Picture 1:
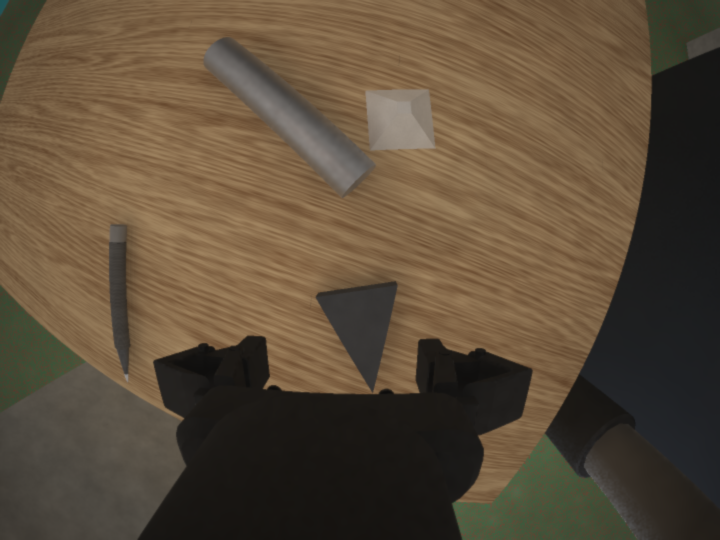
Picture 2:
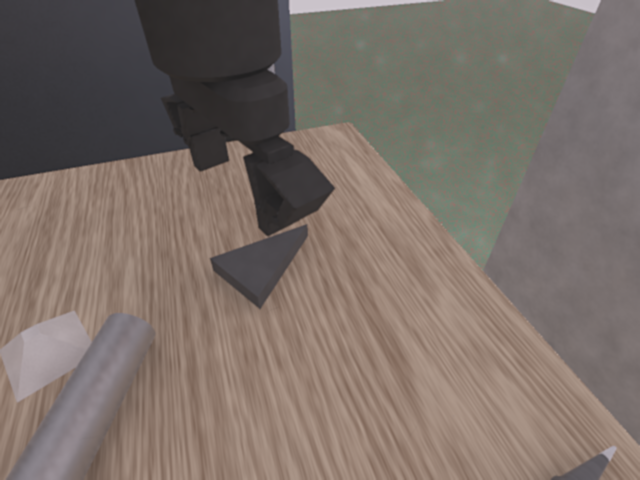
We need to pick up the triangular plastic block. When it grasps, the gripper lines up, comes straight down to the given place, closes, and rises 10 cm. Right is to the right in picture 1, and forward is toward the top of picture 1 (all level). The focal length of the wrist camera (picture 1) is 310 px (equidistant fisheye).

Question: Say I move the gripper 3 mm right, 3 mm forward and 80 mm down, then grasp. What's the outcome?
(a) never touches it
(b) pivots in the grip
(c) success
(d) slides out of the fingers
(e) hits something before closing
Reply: c

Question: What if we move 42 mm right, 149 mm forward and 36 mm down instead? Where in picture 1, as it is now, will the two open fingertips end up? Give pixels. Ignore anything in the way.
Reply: (359, 70) and (477, 79)

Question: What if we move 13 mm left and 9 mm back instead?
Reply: (245, 372) and (388, 378)
